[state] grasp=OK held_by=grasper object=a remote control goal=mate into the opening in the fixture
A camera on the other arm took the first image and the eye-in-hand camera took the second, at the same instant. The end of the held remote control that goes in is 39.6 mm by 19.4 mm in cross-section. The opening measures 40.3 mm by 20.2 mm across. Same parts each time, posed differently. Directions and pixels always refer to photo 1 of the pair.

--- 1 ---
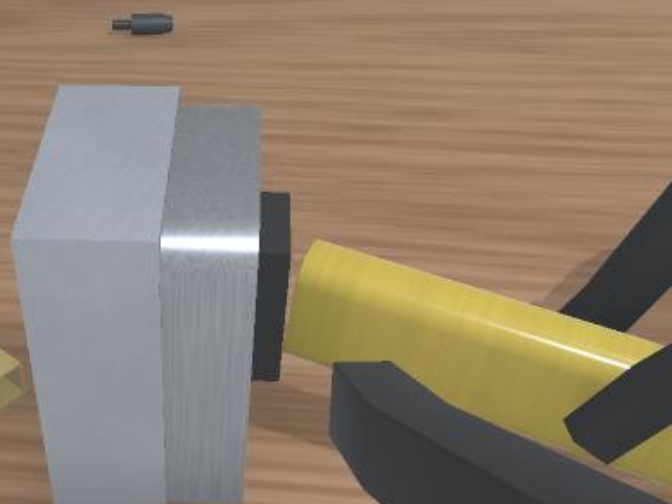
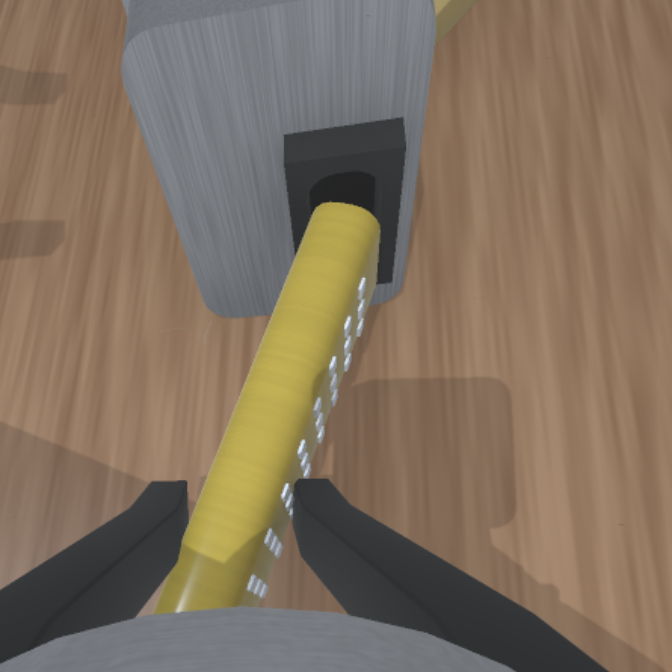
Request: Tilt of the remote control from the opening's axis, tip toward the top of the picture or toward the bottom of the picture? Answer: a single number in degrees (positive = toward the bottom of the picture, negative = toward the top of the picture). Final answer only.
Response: -16
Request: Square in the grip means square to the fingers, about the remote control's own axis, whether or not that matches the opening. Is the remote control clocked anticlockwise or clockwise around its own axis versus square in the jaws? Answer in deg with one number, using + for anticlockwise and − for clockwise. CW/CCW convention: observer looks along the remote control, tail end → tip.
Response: +11
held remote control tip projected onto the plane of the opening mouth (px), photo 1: [283, 296]

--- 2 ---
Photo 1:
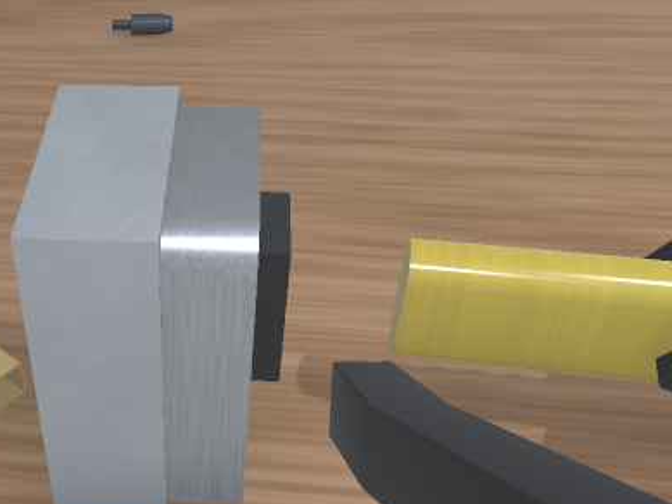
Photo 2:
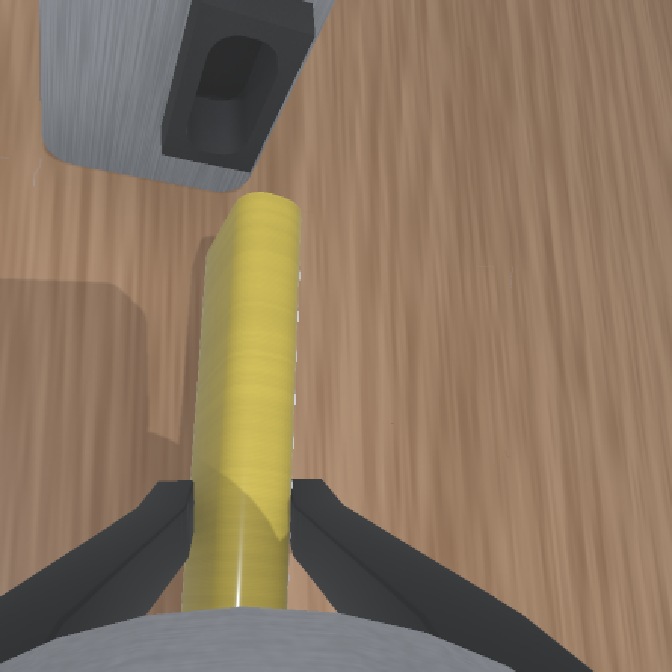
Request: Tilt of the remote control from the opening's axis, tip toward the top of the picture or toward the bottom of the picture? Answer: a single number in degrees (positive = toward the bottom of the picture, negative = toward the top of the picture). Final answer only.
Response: -4
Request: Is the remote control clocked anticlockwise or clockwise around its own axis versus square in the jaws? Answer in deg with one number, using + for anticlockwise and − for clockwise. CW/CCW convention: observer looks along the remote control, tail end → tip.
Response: -21
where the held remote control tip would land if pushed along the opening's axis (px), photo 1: [282, 294]

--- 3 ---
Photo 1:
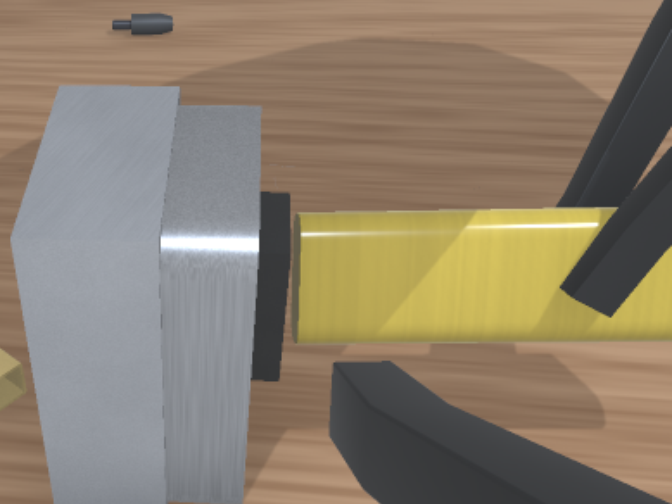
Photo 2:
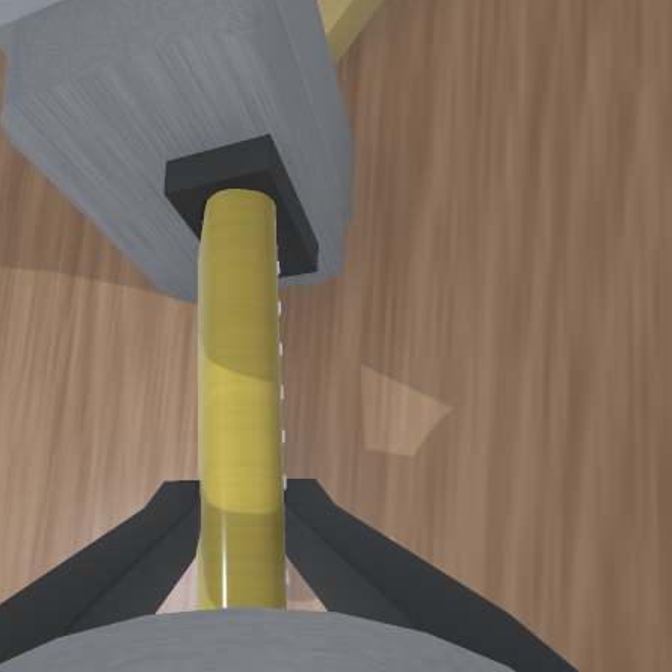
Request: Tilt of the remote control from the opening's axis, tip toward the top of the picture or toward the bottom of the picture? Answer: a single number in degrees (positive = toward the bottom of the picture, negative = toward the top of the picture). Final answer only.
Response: +2
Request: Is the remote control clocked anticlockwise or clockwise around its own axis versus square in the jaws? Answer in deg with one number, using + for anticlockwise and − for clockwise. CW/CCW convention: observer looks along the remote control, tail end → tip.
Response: -9
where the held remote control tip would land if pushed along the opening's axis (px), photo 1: [285, 278]

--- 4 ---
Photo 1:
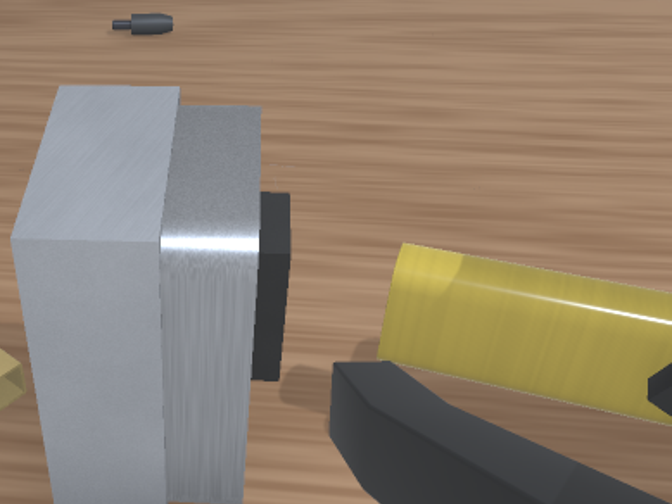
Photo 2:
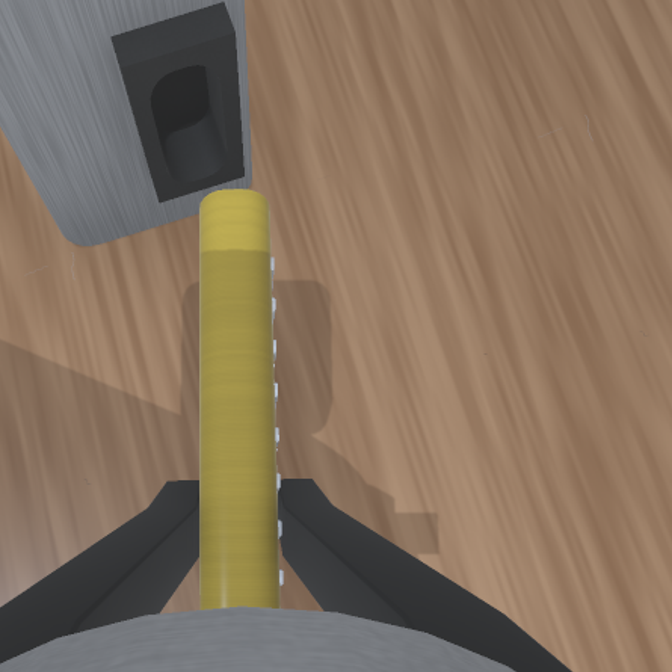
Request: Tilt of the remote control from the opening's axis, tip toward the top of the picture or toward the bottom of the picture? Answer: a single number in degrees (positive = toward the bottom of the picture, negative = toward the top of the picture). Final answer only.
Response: -10
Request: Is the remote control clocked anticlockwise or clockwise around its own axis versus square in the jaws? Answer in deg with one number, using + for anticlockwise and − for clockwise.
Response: 0
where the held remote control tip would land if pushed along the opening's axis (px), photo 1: [282, 299]
